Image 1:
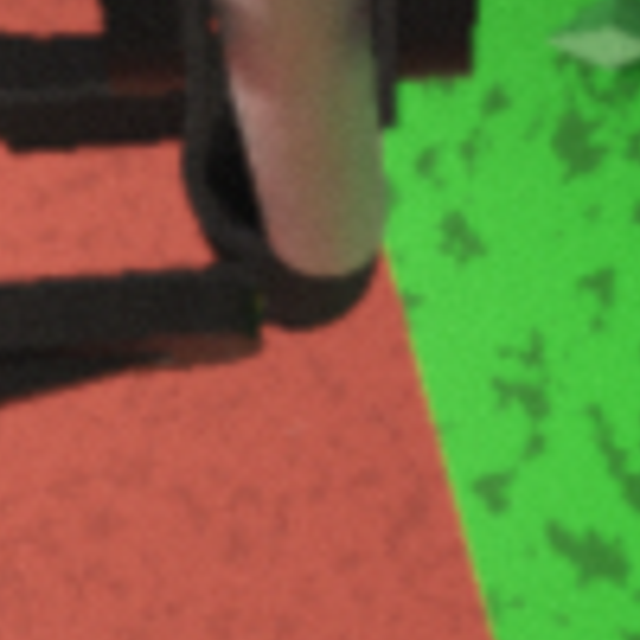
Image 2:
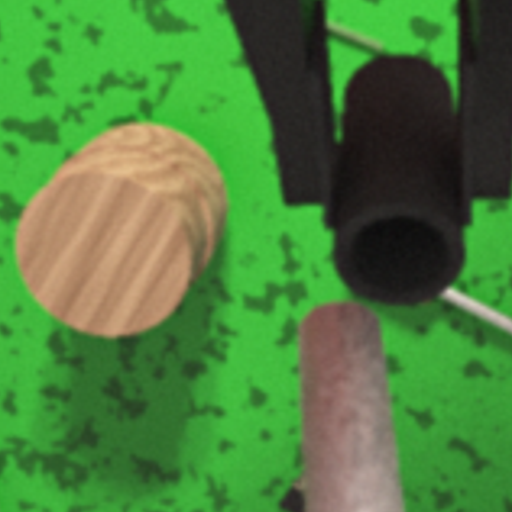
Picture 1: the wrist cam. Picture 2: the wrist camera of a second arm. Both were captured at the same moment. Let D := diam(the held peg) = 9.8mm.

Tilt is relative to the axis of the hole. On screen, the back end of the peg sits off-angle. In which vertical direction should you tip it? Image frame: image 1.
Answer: Down
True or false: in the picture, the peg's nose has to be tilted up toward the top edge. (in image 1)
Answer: True
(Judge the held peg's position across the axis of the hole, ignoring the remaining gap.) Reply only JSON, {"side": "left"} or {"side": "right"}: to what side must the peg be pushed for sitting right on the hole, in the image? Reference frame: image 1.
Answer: {"side": "left"}
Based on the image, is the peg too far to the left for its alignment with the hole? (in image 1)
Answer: No
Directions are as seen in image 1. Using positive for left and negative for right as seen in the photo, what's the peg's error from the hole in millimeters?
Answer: -4.8 mm
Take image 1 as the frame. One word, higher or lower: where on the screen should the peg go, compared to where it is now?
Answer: higher
